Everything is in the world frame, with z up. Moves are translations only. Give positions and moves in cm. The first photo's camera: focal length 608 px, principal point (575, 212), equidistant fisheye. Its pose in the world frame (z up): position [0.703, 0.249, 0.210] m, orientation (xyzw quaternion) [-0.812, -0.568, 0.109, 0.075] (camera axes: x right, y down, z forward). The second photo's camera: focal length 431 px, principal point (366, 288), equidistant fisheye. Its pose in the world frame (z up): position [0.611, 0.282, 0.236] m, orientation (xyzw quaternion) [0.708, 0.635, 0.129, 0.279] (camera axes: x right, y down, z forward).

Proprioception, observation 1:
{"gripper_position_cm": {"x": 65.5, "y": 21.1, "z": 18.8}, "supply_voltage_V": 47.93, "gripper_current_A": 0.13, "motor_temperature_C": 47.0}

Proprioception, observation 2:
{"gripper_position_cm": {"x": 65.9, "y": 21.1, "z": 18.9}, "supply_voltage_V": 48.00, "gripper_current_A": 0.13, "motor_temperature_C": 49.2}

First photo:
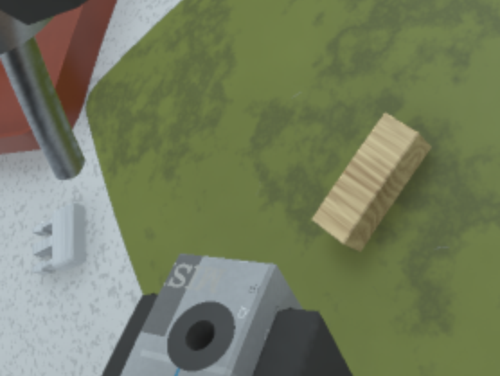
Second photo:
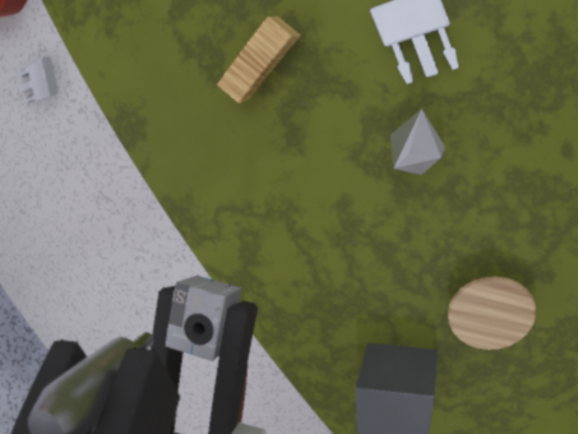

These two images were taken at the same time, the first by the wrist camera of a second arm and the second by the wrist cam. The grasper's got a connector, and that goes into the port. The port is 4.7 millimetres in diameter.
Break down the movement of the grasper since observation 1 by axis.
{"x": 0.4, "y": 0.0, "z": 0.1}

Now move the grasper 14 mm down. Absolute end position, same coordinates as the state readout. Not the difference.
{"x": 65.9, "y": 21.1, "z": 17.5}

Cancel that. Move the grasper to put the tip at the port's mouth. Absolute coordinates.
{"x": 67.4, "y": 20.9, "z": 16.6}
